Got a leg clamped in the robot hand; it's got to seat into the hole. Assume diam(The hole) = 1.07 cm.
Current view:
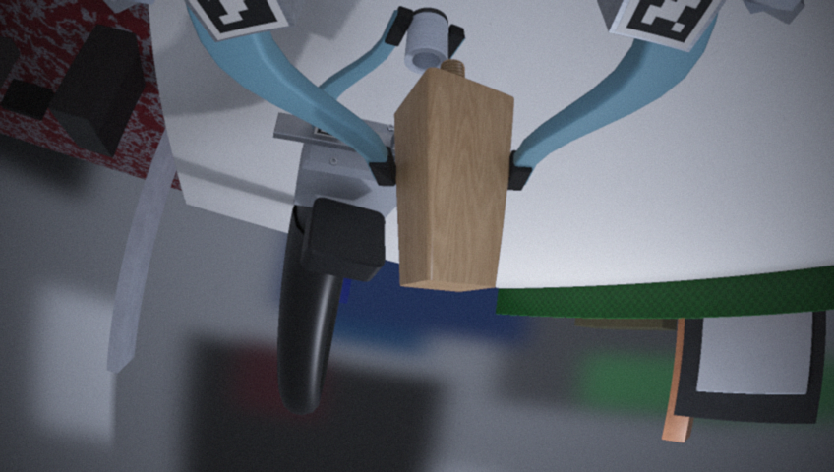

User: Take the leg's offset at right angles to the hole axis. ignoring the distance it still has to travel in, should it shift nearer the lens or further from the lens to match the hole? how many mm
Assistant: nearer the lens, 1 mm
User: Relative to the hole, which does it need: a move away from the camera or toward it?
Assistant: toward
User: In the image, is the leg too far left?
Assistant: No
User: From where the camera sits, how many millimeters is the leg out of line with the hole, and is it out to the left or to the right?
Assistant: 10 mm, to the right
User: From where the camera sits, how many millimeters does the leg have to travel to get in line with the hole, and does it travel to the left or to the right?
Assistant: 10 mm, to the left
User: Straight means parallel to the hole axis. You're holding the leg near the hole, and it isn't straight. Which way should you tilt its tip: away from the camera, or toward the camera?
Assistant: toward
